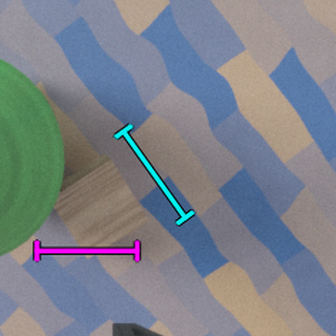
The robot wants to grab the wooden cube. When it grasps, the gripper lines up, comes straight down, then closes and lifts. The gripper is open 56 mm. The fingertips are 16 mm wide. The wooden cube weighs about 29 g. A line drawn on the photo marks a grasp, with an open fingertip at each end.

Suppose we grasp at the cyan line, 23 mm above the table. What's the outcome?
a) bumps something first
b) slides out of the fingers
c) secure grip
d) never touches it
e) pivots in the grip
d
